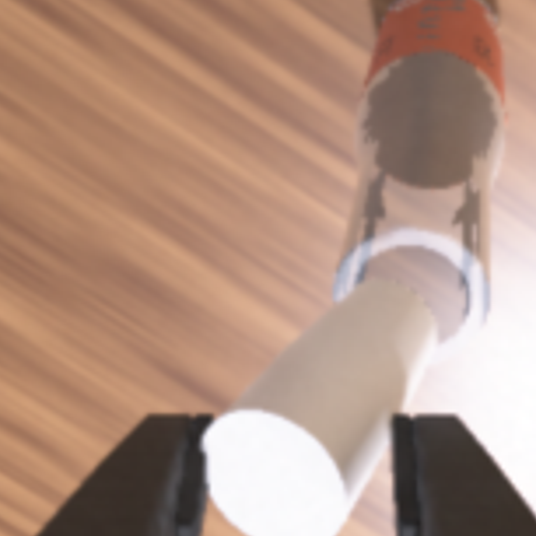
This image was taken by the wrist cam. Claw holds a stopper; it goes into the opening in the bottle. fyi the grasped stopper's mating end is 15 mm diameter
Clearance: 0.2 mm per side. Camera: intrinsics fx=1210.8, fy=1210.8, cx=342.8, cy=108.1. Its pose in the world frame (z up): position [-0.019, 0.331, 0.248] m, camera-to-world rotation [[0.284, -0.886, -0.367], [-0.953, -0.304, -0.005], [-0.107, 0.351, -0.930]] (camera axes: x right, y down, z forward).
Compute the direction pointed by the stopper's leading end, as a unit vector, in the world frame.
[0.11, -0.28, -0.95]
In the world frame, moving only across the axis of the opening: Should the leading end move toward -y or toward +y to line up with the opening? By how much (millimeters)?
2.8 mm -y
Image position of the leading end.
[388, 324]
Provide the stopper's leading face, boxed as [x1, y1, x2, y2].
[342, 278, 436, 369]
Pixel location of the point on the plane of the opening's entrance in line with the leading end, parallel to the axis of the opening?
[395, 279]
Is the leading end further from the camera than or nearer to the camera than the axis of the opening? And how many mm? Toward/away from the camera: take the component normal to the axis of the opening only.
2.5 mm nearer
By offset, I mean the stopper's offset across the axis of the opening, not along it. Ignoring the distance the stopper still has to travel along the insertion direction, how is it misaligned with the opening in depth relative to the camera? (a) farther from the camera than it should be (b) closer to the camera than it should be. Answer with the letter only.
b
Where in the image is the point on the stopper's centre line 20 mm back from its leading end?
[318, 417]
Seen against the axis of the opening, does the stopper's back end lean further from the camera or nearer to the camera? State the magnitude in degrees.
3° further
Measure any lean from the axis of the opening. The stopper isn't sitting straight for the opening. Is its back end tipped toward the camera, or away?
Away
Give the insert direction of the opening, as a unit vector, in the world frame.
[0.00, 0.00, -1.00]
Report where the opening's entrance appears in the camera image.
[411, 298]
